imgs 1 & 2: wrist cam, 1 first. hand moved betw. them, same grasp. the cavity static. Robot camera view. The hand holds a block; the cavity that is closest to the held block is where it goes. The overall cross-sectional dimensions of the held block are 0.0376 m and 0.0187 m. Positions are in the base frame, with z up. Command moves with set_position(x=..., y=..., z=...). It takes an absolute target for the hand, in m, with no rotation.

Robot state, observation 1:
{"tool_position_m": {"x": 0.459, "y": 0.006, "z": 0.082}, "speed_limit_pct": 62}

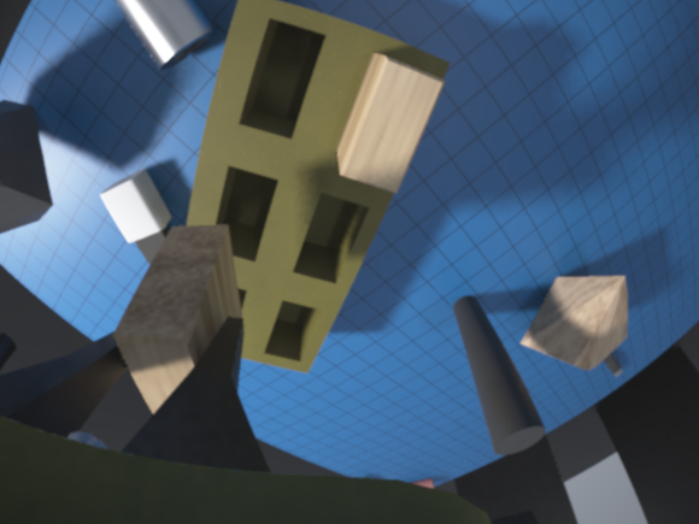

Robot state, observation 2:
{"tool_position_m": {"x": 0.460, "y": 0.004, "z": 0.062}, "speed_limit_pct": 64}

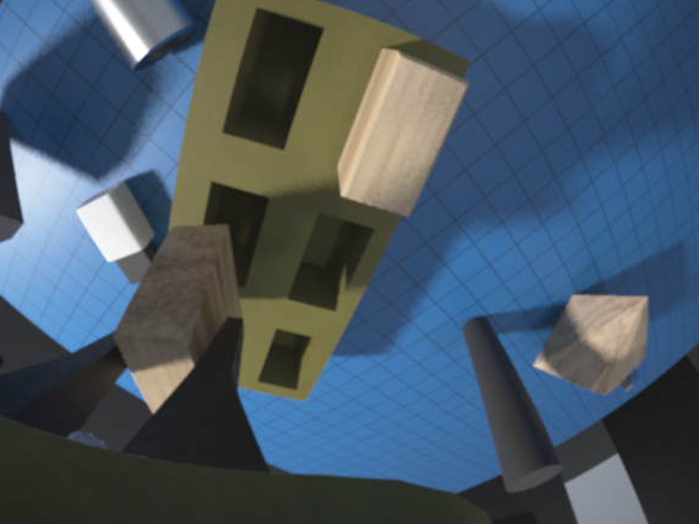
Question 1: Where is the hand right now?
{"x": 0.460, "y": 0.004, "z": 0.062}

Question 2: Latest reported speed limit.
64%
